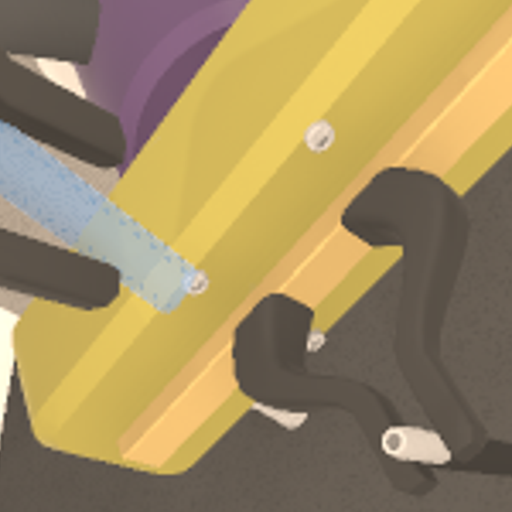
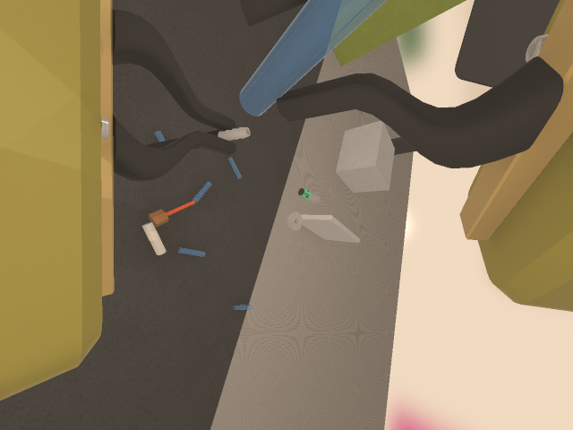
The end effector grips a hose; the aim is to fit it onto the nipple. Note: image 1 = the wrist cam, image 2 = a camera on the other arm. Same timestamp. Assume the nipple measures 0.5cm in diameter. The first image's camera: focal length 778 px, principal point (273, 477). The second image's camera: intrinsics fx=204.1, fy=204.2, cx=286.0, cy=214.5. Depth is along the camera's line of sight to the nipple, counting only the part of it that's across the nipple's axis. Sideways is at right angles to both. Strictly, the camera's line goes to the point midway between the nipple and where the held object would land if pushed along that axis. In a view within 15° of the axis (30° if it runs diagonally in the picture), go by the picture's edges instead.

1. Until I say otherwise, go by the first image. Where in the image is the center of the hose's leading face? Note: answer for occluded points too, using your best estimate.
(179, 291)

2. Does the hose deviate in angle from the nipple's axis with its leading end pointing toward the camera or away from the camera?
toward

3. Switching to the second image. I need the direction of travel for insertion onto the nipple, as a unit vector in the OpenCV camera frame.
[-0.91, -0.01, 0.41]

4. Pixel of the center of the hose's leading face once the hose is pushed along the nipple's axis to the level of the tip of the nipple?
(194, 117)

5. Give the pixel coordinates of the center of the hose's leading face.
(252, 102)

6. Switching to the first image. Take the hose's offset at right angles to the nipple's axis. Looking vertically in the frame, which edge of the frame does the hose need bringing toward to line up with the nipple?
The bottom edge

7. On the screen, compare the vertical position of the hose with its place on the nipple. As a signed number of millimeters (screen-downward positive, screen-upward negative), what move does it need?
+13.0 mm

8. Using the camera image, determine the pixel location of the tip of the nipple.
(393, 441)

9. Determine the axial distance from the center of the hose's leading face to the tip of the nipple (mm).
22.3 mm

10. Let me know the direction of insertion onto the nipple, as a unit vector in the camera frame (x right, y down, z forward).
[0.60, 0.04, 0.80]

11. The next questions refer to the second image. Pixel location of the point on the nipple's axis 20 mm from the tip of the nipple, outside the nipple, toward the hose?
(287, 124)

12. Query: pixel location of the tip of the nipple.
(247, 131)

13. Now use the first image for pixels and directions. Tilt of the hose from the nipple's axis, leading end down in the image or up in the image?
down

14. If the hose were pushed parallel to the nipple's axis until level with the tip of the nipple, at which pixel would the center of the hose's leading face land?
(273, 322)

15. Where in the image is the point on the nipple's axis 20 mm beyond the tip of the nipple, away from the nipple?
(318, 429)

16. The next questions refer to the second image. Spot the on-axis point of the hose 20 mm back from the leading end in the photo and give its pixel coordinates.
(295, 54)

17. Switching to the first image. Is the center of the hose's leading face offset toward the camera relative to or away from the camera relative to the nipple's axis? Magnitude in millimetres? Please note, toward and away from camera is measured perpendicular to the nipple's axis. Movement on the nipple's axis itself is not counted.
away, 27.3 mm

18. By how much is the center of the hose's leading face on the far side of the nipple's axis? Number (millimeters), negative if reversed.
27.3

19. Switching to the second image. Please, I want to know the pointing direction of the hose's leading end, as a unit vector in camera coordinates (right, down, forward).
[-0.57, 0.03, 0.82]

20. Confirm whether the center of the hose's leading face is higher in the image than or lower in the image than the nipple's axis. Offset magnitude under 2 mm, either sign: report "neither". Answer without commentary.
higher

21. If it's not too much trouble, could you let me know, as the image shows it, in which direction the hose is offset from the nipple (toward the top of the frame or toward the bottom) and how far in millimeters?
Toward the top of the frame, 8.7 mm
